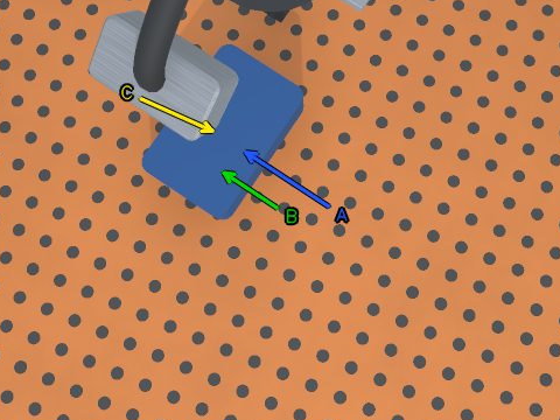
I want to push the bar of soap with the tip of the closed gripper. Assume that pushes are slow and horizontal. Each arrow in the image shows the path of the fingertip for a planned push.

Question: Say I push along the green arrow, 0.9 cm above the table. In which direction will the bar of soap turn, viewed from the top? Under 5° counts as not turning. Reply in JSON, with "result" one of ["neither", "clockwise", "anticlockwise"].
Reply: {"result": "clockwise"}
